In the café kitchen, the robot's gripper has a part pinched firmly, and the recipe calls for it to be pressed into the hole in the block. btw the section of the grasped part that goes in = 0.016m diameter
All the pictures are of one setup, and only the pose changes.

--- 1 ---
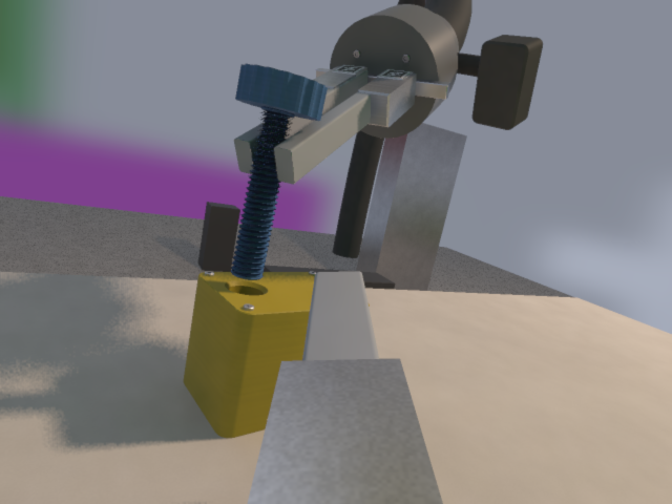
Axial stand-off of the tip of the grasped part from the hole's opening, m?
0.0070 m

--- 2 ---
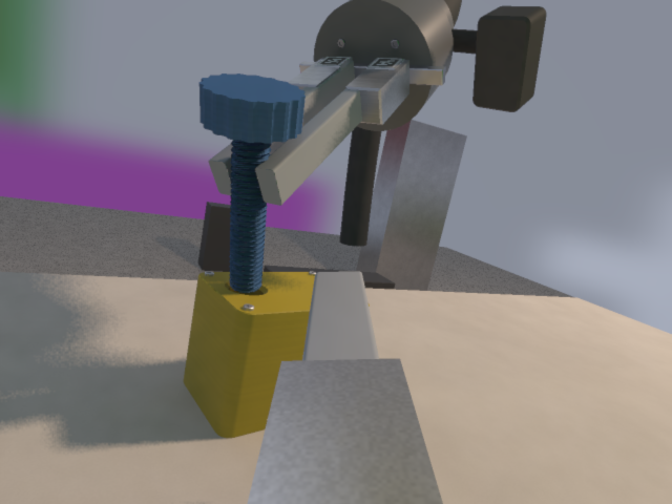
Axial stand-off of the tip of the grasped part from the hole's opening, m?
0.0028 m

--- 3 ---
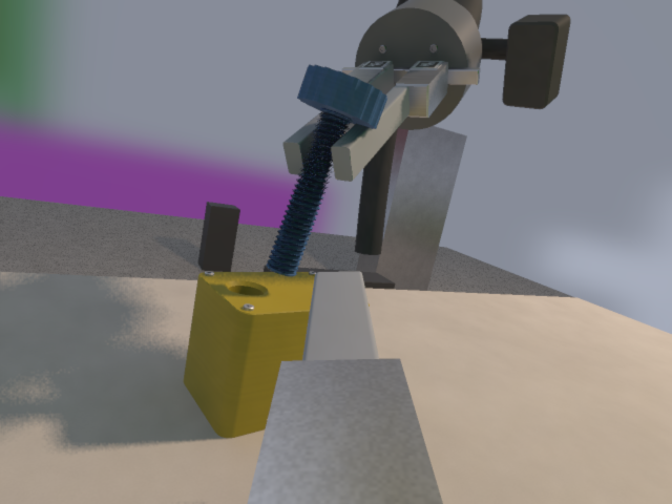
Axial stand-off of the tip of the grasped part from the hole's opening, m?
0.0120 m

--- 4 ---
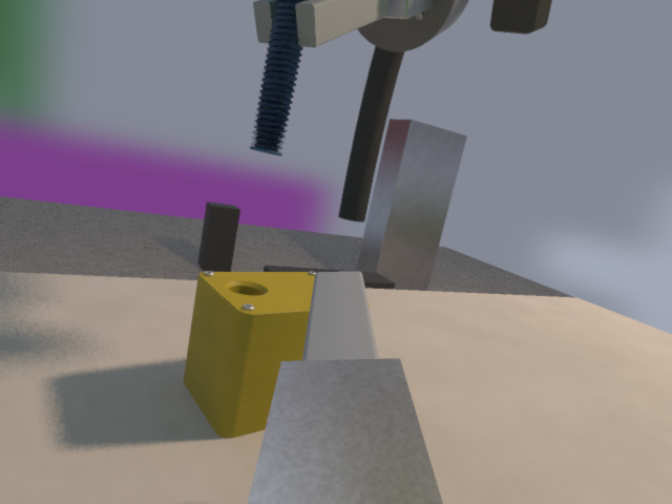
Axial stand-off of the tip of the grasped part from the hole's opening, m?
0.0661 m

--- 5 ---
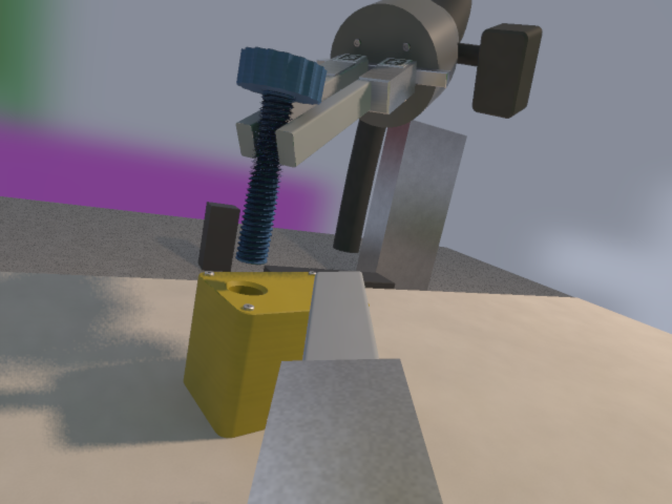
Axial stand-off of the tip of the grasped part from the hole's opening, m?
0.0142 m

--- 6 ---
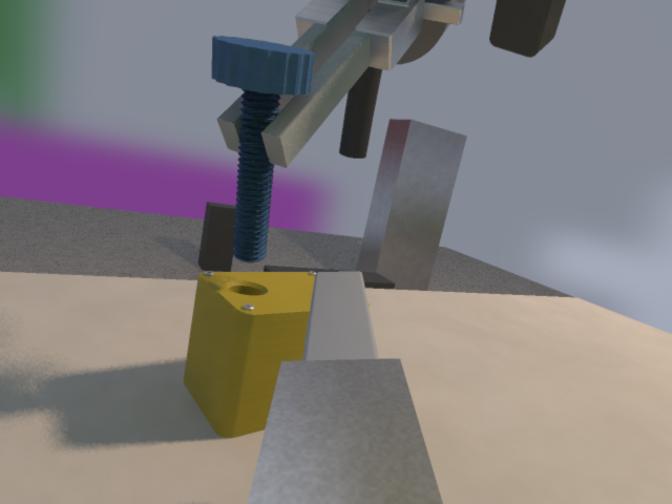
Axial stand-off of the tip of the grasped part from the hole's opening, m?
0.0171 m
